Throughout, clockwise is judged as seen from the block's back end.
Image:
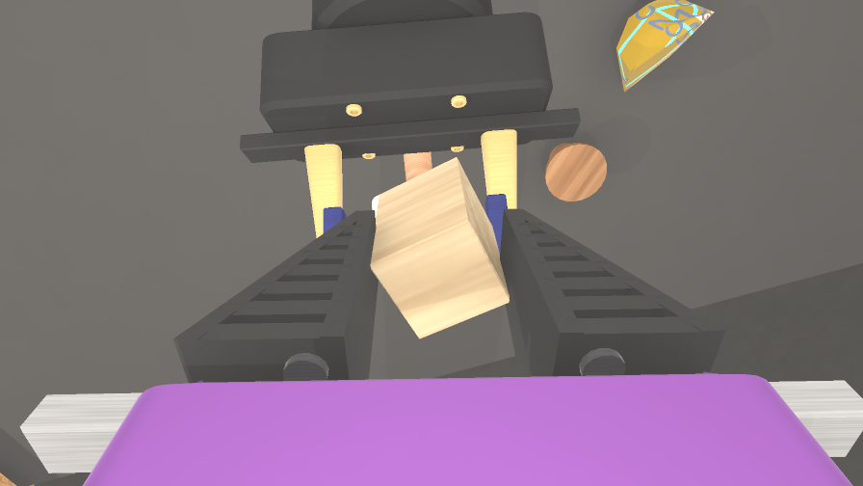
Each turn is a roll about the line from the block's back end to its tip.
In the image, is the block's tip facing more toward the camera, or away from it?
away
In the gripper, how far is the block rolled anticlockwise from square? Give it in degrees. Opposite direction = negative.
27
